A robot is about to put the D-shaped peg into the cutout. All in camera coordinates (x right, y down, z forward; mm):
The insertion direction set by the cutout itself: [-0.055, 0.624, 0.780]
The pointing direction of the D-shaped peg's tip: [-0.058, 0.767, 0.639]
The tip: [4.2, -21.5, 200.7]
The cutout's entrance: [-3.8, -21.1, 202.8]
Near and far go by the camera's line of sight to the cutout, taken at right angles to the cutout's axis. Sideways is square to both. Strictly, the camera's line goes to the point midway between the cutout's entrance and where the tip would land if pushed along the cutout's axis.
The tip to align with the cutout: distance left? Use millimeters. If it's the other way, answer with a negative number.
+8
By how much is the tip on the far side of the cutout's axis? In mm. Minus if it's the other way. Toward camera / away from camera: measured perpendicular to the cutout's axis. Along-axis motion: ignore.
-1
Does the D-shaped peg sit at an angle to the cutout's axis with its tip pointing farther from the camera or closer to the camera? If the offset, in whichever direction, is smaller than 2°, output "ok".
closer
